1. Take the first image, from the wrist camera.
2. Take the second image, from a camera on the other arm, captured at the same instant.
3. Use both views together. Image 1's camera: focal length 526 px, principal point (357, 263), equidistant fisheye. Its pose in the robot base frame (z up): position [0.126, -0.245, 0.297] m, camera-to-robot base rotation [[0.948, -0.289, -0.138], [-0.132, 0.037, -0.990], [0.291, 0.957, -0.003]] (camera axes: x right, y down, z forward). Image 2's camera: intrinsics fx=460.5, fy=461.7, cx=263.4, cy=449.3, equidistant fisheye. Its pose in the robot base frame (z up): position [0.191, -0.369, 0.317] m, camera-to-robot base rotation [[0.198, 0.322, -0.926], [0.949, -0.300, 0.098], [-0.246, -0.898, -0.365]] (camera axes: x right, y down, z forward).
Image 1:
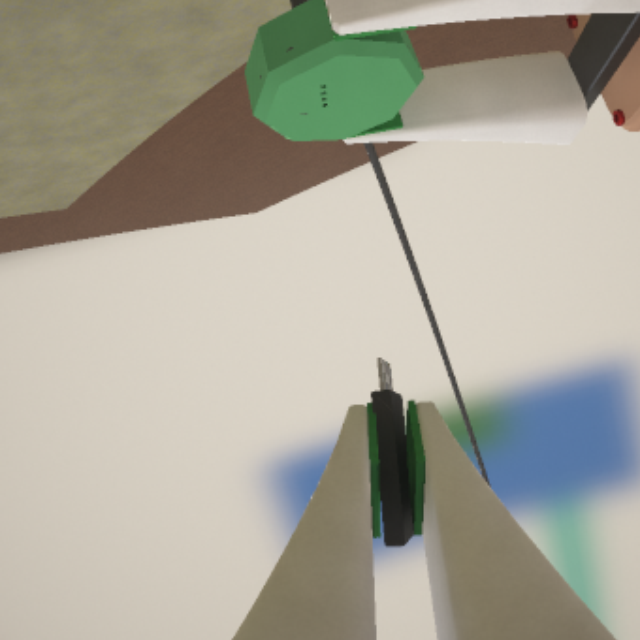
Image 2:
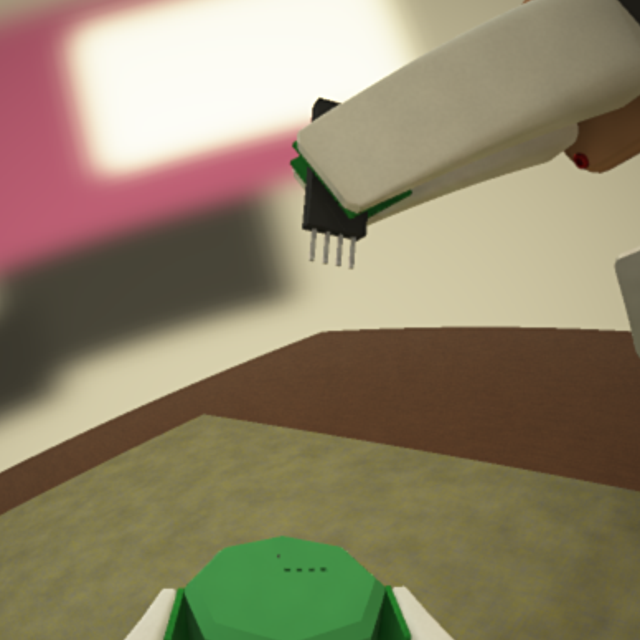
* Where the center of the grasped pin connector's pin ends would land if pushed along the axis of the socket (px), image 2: (319, 562)

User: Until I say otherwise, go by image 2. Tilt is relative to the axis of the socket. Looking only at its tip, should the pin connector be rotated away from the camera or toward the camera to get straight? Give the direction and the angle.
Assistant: Away from the camera, 10.0°

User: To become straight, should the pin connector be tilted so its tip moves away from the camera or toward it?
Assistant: It should be tilted so its tip moves away from the camera.

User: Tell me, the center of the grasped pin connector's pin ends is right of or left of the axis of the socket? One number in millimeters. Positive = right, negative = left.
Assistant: 3
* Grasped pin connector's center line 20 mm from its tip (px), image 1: (394, 468)
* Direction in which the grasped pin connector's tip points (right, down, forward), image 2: [-0.09, 0.98, 0.17]
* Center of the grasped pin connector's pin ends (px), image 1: (384, 361)

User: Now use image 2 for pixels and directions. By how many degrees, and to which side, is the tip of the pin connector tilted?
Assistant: 4.1° to the left

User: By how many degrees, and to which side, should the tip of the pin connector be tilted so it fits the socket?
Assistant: 4.1° to the right
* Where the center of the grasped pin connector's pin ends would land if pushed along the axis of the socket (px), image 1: (312, 91)

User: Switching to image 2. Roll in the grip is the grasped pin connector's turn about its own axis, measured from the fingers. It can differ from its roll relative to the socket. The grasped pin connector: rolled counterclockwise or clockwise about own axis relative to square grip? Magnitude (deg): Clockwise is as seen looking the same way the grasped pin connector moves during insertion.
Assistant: 13.9° counterclockwise

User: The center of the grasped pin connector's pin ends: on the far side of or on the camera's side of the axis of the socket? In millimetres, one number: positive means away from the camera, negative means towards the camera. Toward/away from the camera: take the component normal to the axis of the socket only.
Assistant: 3

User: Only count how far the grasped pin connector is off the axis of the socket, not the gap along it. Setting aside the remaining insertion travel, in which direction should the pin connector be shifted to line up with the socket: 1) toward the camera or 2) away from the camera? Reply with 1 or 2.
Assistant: 1
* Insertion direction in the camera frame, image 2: [0.00, 0.94, 0.33]
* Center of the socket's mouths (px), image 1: (324, 96)
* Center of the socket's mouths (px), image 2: (305, 569)

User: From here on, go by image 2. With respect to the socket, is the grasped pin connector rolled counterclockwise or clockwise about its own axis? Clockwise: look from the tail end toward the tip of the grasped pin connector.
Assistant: Counterclockwise
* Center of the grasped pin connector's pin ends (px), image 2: (331, 264)
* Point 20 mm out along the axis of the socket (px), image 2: (309, 482)

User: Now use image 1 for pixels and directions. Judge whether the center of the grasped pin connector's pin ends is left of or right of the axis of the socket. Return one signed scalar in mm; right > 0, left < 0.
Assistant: -2
